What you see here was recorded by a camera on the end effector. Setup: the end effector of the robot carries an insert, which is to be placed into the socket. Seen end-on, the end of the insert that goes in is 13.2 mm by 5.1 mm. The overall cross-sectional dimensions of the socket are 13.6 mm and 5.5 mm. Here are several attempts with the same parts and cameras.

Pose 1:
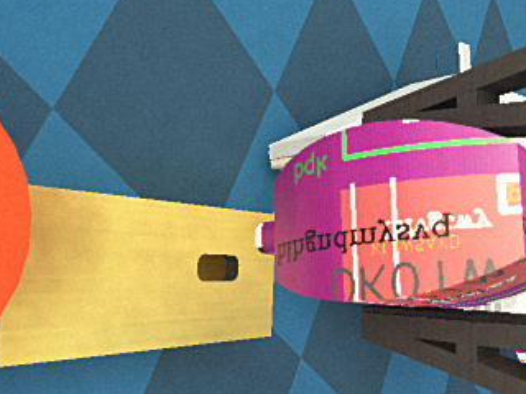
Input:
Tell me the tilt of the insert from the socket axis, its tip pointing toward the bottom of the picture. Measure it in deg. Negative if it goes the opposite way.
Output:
7
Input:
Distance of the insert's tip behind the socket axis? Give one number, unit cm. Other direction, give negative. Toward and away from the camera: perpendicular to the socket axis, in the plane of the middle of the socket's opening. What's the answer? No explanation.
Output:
-2.04
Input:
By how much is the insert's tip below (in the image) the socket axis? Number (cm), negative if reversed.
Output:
-0.52

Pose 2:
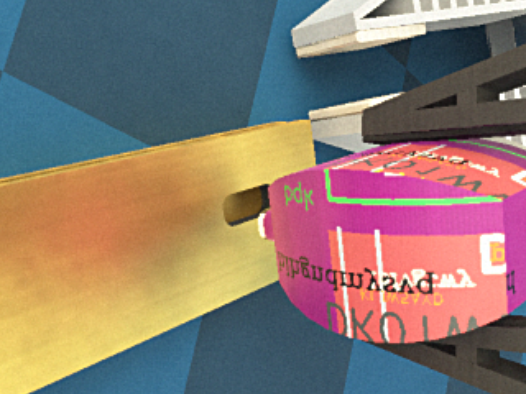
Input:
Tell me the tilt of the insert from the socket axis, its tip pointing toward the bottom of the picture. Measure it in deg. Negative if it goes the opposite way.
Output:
-3
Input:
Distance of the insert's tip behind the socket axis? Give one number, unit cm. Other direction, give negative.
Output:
-0.14
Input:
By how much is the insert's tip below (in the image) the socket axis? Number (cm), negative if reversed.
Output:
0.21

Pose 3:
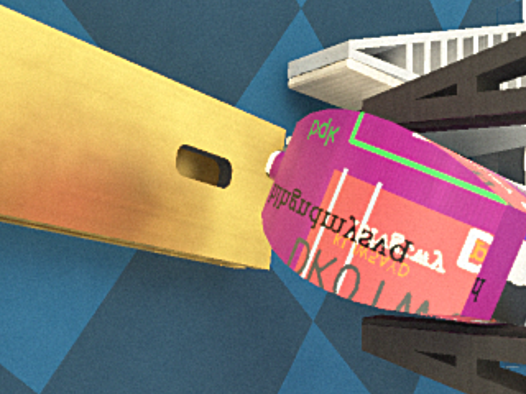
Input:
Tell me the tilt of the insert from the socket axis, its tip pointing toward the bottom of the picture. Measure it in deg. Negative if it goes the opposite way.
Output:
-19
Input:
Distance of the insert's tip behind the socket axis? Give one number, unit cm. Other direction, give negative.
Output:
0.57
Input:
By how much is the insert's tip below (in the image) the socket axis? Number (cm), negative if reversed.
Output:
0.14

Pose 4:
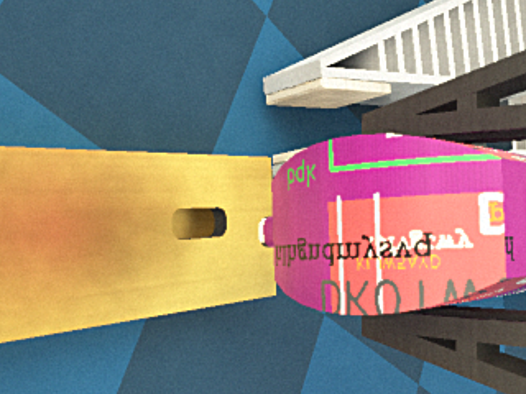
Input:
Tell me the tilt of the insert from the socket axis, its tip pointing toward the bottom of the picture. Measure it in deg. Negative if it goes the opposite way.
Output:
2
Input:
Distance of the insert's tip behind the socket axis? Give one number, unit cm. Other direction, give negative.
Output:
0.19
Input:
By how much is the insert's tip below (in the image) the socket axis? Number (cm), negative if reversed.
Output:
0.18

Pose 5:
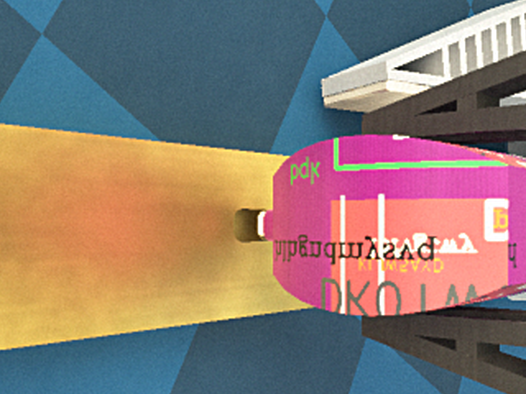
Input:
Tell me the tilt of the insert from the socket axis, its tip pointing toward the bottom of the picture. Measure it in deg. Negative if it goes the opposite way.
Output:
0
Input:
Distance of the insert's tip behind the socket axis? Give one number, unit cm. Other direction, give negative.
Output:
0.01
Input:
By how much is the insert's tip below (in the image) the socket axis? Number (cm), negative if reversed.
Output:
-0.01

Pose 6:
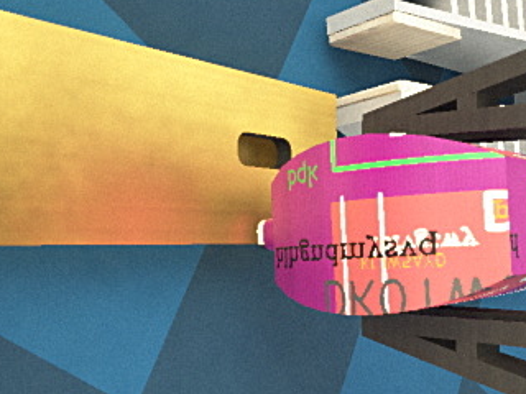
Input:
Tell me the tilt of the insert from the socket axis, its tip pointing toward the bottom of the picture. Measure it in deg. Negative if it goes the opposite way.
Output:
3
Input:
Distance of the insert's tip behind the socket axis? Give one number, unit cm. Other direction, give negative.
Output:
0.20
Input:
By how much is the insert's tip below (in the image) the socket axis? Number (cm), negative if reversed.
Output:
1.40

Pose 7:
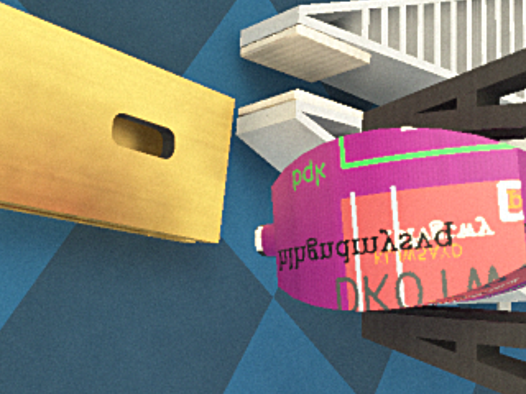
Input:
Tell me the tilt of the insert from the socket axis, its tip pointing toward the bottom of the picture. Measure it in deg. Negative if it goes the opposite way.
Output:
6
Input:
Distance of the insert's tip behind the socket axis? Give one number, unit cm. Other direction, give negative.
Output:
1.10
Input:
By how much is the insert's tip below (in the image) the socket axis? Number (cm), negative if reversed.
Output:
1.83

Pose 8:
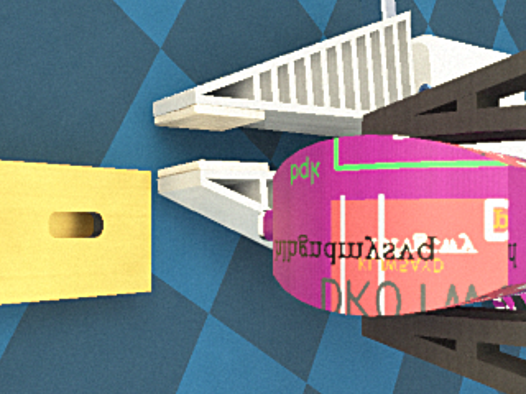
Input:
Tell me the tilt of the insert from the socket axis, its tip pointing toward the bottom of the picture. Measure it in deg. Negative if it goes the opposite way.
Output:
0
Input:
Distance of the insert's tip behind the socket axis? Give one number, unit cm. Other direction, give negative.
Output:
0.00
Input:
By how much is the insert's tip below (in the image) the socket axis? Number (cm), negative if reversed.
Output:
0.00
